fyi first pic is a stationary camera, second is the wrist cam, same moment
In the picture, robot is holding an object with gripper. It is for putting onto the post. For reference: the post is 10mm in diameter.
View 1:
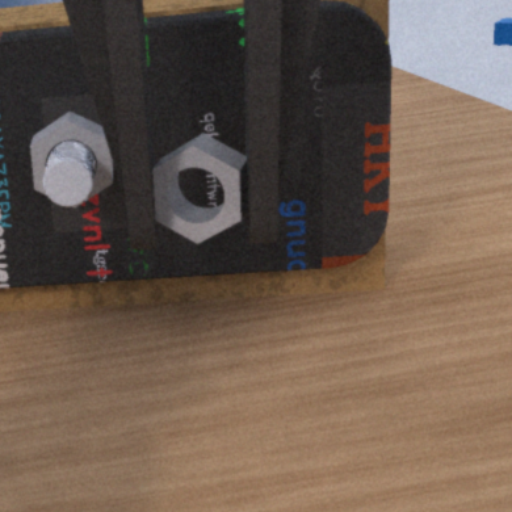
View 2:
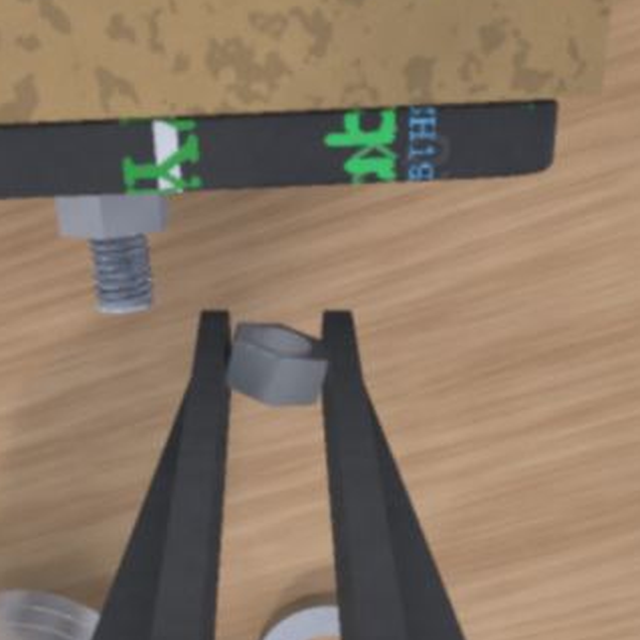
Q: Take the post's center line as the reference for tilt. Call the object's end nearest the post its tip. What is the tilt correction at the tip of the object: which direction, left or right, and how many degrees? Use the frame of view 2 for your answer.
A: Left, 15°

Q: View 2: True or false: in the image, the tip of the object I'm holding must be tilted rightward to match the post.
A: False

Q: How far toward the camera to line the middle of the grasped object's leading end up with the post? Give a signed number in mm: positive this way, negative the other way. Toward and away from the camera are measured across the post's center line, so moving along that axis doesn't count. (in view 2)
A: -3.6

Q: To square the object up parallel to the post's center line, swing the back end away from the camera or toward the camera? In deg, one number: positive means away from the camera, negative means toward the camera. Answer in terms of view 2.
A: -2

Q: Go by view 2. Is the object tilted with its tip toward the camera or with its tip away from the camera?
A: It's tilted 2° with its tip toward the camera.

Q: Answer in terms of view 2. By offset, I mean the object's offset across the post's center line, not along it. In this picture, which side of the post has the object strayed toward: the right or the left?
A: It has strayed toward the right.

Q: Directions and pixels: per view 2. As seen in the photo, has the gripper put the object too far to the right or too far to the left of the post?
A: It has put it too far to the right.

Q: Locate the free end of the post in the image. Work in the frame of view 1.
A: (67, 183)

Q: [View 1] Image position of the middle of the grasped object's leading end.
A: (205, 181)

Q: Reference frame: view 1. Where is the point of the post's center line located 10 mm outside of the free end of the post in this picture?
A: (65, 198)

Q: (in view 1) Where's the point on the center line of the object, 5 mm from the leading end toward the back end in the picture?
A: (199, 189)

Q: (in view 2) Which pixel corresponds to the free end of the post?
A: (126, 304)

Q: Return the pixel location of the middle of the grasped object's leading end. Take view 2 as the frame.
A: (281, 339)

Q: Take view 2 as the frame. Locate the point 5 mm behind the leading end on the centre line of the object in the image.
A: (275, 366)

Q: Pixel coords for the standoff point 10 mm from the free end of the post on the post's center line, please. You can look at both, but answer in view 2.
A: (132, 359)

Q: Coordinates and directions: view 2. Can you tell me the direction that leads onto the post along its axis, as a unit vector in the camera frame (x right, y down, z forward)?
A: [-0.04, -0.95, -0.32]

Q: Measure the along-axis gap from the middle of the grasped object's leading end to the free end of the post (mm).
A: 7.3 mm

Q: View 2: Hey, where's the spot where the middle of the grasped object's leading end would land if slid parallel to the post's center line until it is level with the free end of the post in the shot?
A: (280, 299)

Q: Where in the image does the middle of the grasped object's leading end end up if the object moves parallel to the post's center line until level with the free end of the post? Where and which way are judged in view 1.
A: (204, 170)

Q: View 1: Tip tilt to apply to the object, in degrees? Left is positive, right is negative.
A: +15°

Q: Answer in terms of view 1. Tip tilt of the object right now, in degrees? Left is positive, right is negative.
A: -15°
